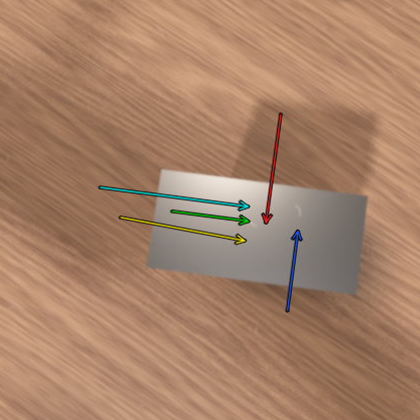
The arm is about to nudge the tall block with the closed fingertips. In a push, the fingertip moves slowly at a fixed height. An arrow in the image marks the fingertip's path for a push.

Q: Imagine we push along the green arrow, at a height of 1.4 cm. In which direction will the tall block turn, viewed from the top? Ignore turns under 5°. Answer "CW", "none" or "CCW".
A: none
